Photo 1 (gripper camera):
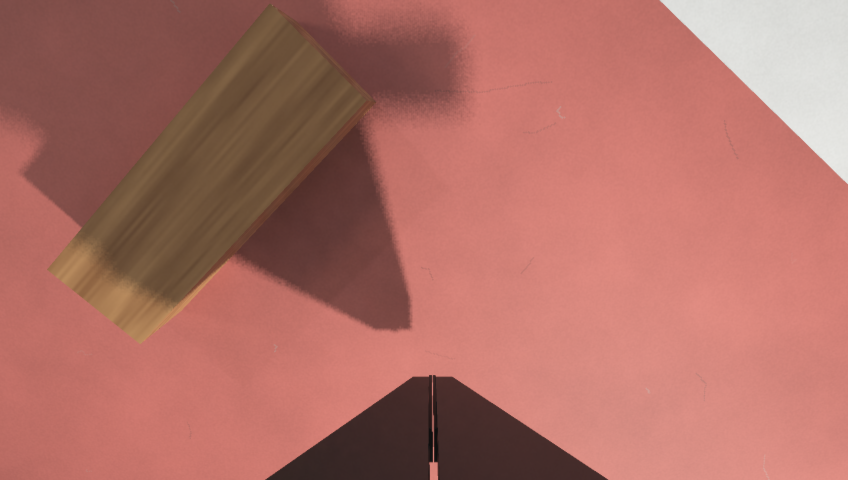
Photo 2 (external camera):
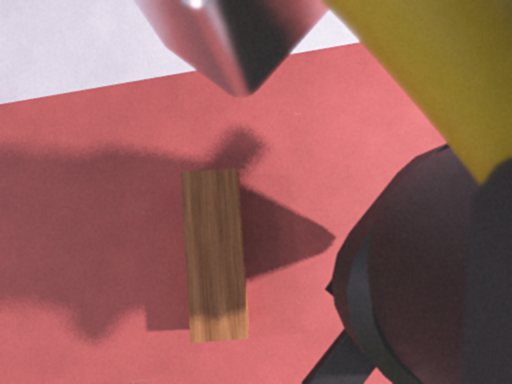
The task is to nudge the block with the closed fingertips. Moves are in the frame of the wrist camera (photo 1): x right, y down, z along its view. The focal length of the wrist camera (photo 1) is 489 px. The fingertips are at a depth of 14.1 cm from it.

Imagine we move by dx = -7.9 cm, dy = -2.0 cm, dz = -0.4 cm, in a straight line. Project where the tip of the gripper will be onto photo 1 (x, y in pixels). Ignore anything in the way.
[151, 325]

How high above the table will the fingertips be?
1.7 cm

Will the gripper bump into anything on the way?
Yes
